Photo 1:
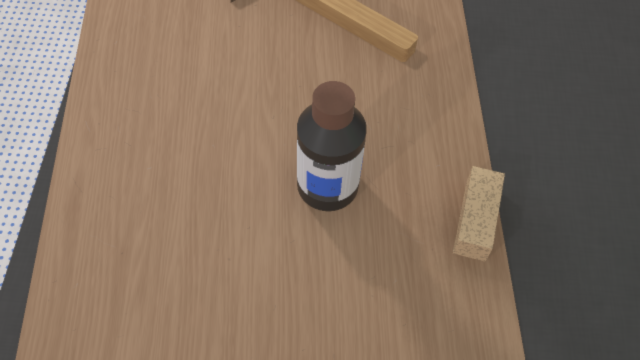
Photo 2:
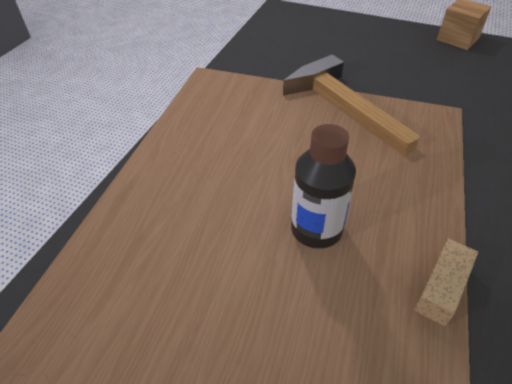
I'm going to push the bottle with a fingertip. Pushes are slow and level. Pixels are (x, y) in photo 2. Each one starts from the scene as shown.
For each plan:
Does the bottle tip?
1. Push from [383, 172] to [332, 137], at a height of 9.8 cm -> Yes.
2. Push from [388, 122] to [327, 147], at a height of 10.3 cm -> Yes.
